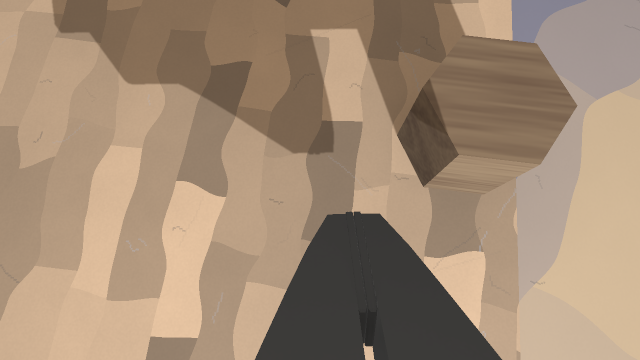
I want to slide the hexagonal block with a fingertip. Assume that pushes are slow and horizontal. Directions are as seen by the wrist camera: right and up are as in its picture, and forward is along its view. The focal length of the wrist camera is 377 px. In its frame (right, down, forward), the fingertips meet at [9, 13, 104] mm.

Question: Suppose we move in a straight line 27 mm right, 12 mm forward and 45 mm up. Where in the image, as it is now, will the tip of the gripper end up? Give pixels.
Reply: [437, 78]

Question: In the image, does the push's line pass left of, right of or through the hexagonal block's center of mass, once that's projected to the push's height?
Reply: Left of it

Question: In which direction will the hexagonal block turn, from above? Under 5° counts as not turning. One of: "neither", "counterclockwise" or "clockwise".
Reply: clockwise
